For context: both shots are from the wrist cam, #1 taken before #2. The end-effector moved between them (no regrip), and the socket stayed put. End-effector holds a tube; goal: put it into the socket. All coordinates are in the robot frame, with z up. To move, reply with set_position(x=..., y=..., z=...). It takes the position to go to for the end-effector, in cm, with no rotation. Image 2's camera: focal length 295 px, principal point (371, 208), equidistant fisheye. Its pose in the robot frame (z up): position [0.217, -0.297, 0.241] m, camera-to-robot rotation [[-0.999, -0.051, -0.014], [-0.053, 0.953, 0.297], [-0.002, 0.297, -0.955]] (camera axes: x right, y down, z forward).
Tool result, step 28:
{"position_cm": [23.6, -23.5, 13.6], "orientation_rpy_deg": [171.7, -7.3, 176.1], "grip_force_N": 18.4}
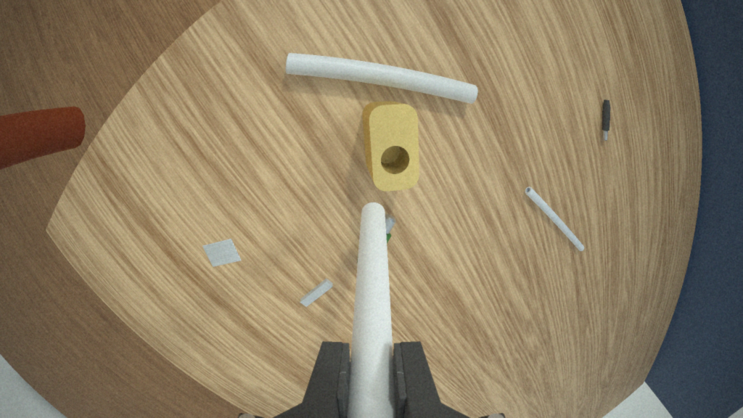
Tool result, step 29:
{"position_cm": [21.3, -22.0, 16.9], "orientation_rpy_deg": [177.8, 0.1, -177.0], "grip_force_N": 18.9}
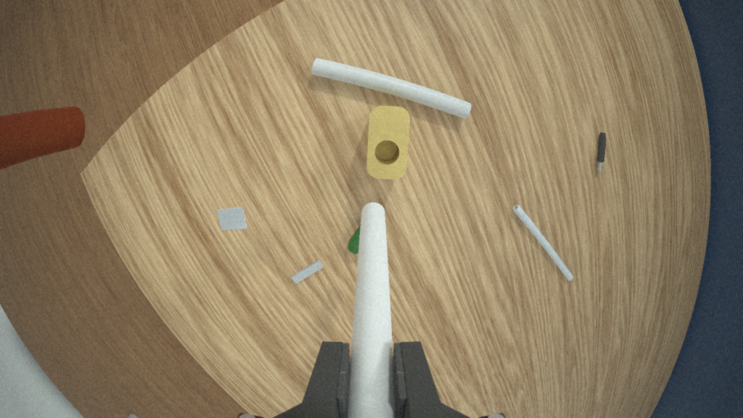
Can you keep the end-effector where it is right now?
set_position(x=21.3, y=-22.0, z=16.9)
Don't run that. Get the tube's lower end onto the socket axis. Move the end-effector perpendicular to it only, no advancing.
set_position(x=20.5, y=-25.4, z=16.9)
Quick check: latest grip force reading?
18.9 N
